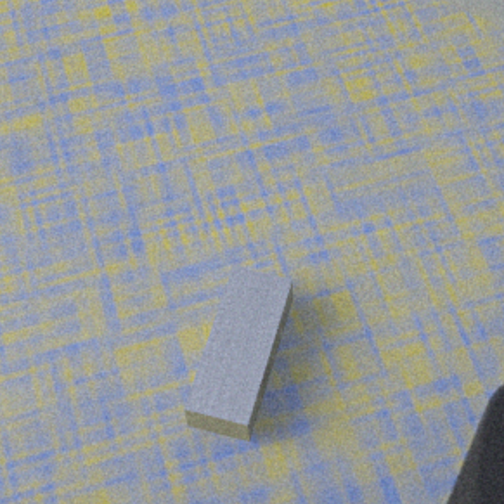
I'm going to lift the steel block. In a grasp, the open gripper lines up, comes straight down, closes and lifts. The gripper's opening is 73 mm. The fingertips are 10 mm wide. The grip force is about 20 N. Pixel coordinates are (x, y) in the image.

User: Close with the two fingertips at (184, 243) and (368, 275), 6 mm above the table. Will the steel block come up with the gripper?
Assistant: No
